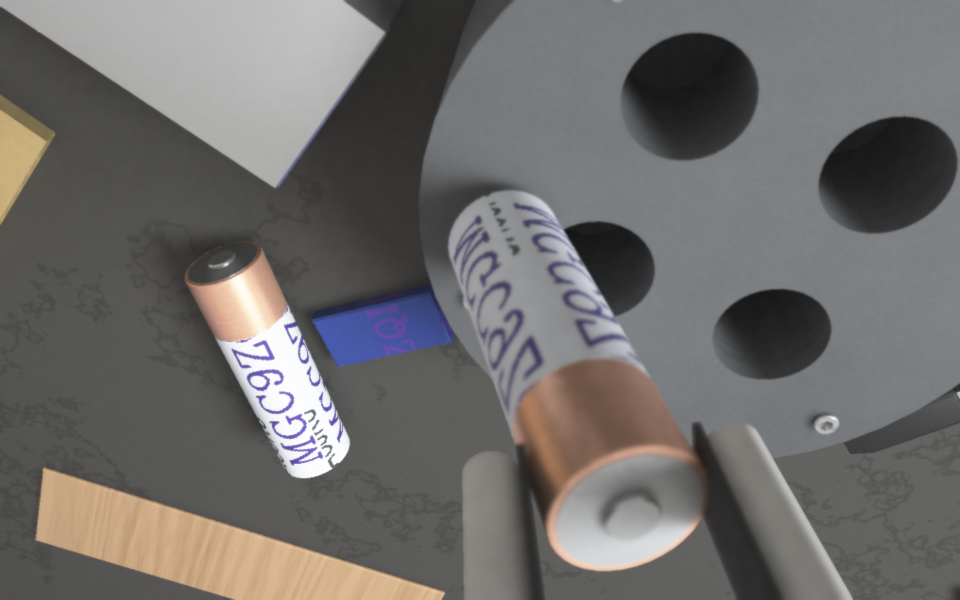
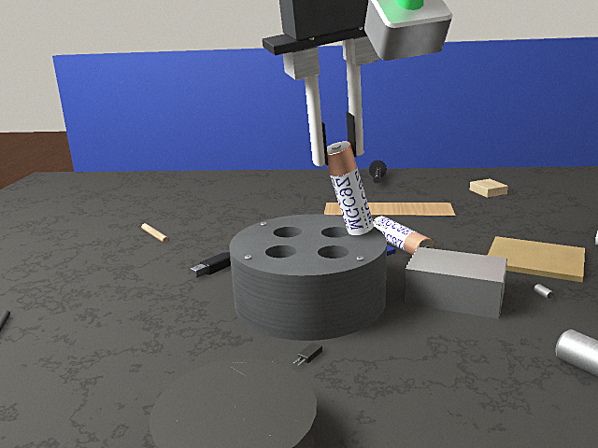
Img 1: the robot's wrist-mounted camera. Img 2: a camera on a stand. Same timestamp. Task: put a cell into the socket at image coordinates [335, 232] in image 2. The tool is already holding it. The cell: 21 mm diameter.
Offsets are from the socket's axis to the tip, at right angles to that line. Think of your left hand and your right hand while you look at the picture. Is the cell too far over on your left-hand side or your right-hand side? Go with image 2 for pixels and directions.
It's too far over on the right-hand side.

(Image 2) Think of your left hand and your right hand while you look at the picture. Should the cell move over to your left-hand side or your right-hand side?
It should move over to the left-hand side.

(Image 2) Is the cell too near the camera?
Yes

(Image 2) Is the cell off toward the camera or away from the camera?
toward the camera

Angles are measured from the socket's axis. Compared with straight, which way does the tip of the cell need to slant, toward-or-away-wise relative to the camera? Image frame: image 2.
Toward the camera

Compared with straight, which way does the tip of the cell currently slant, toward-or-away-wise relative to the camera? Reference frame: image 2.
Away from the camera

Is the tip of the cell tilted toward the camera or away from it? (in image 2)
away

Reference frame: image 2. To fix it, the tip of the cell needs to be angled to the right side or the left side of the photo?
It needs to be angled to the left side.

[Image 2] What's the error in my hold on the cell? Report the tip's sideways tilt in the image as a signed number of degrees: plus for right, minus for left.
15°
